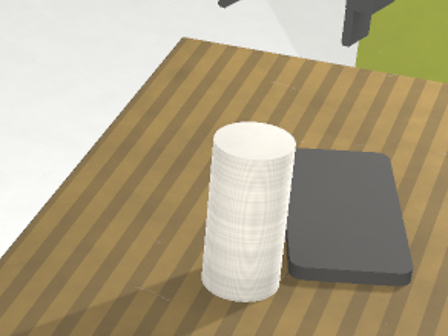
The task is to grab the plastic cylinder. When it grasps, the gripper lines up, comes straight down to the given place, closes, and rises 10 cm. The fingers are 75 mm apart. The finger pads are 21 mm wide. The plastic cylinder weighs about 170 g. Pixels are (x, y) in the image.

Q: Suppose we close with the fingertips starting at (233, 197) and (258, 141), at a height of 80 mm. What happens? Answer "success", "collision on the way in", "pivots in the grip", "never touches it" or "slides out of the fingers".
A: success
